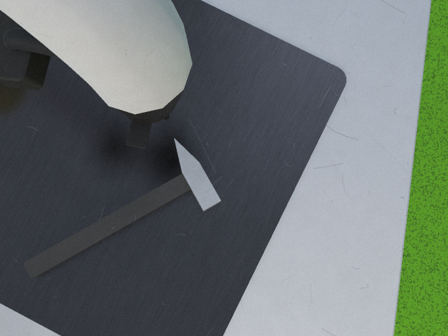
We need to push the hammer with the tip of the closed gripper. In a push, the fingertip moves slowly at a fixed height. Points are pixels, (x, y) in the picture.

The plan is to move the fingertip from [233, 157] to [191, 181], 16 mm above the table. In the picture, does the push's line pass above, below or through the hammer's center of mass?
Through it

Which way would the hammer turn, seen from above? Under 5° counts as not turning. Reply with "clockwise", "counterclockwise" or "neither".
neither
